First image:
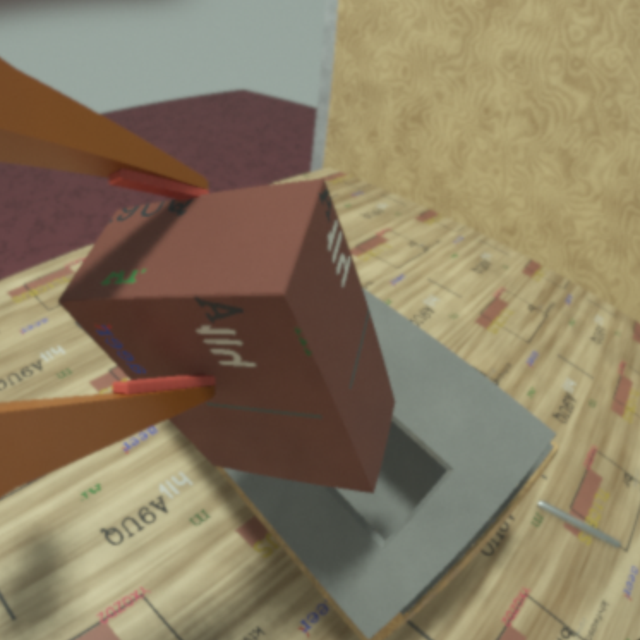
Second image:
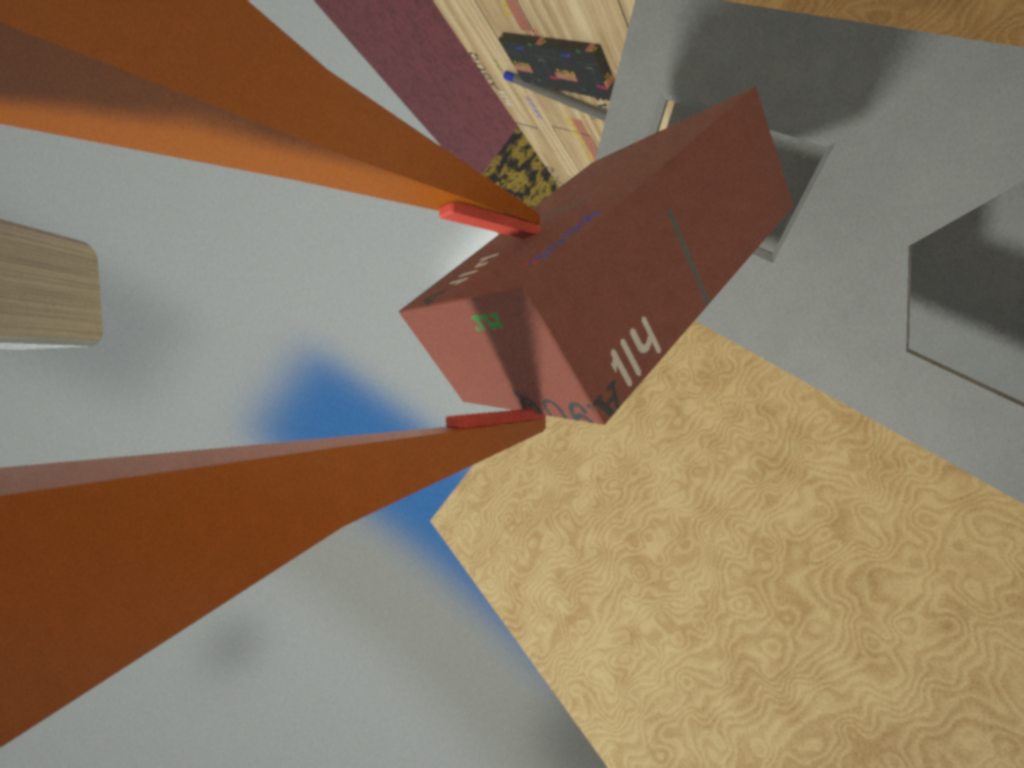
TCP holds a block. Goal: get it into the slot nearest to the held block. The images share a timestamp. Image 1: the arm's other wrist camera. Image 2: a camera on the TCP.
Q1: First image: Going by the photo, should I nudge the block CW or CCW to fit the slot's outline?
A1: Nudge it 34.9° CW.
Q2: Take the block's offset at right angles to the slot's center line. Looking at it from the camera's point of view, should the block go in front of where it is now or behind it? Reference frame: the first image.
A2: front
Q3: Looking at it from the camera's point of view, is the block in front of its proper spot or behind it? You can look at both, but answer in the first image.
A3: behind
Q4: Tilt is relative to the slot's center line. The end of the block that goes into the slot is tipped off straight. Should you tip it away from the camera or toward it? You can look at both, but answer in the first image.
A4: toward
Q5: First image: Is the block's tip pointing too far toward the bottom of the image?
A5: Yes
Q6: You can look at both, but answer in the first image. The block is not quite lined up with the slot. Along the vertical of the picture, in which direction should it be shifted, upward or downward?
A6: Downward
